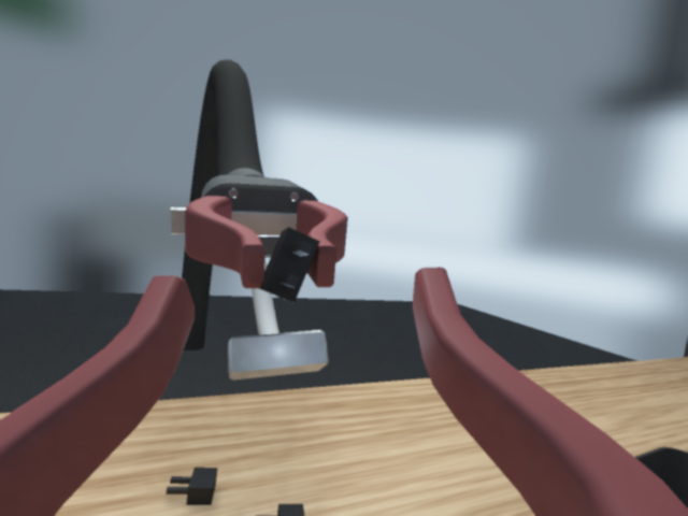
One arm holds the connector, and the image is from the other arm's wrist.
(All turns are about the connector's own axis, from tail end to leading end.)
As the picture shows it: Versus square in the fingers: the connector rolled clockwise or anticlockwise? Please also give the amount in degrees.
Clockwise, 23 degrees

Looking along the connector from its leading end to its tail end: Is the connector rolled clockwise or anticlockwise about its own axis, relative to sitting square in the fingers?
Clockwise
